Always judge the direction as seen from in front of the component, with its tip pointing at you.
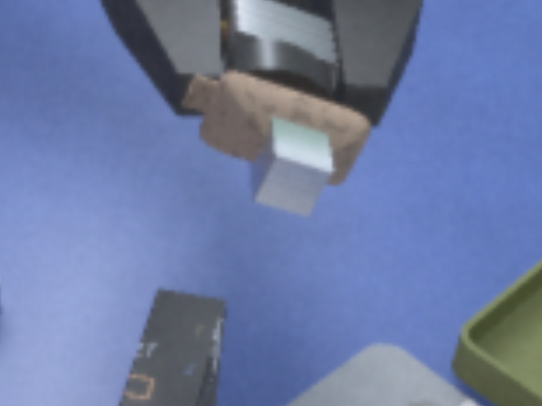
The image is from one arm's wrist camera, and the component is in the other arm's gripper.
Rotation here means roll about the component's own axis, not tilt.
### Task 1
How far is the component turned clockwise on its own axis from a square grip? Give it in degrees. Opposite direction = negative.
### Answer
17
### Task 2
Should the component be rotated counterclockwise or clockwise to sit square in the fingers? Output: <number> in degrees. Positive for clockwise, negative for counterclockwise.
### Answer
-17
